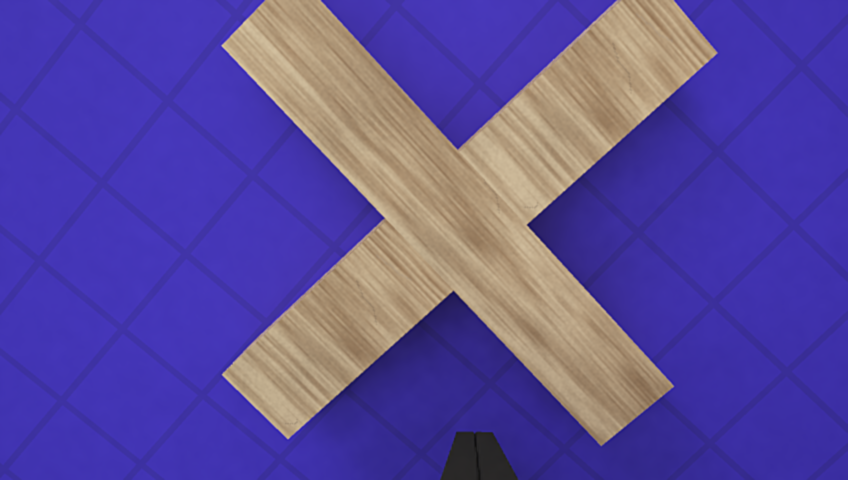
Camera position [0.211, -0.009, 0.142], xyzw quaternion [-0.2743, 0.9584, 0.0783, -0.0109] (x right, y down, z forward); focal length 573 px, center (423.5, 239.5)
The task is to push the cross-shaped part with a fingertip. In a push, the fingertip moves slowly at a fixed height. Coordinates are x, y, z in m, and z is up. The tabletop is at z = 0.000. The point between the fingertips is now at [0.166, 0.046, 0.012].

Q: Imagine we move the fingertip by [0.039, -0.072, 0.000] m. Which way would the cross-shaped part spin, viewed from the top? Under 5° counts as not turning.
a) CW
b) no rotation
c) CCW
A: c

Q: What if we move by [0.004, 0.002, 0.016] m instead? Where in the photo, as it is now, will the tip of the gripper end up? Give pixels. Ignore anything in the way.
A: [457, 478]
